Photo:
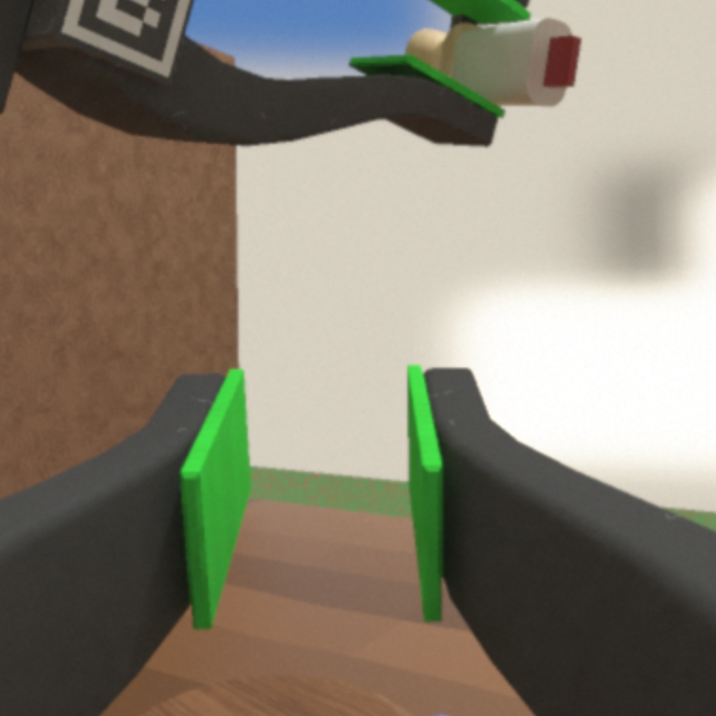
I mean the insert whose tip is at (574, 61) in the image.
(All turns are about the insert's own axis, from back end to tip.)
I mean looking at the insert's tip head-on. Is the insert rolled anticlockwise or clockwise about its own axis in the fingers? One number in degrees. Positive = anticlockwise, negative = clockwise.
11

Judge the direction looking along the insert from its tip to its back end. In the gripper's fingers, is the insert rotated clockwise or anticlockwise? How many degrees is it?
Anticlockwise, 11°
